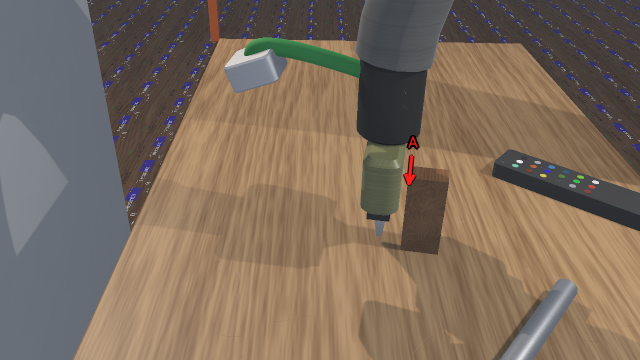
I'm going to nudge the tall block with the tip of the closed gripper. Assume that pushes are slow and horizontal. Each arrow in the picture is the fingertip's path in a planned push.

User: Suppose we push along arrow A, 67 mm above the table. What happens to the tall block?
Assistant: It starts to tip over.
